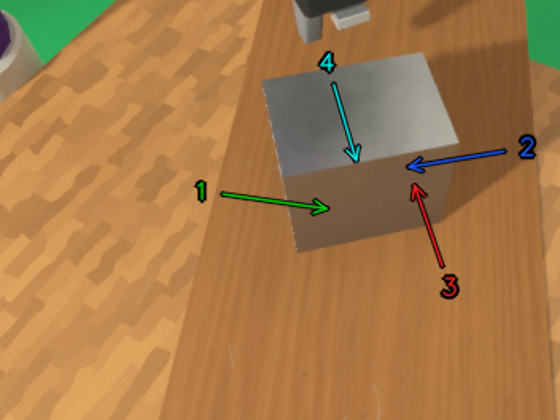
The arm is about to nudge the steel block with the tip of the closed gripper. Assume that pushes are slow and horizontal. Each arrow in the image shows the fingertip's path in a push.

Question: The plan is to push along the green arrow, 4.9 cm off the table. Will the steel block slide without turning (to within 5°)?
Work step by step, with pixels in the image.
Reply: The push goes from (222, 194) to (326, 208).
In the image, it goes mostly right.
The center of mass is at (357, 156). Projected to the push's height, it's at (357, 147).
The push's line passes below the center of mass.
Pushing right, below the center of mass, turns it counterclockwise.
Answer: No
